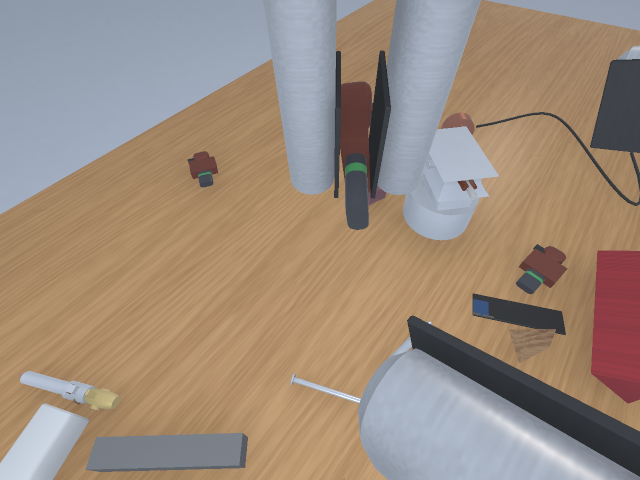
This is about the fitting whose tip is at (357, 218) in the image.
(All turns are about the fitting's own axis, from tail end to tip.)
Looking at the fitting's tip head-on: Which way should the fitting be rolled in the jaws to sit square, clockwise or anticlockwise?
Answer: clockwise

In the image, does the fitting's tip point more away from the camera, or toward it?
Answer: toward

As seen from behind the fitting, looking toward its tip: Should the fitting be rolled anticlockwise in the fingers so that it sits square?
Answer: yes
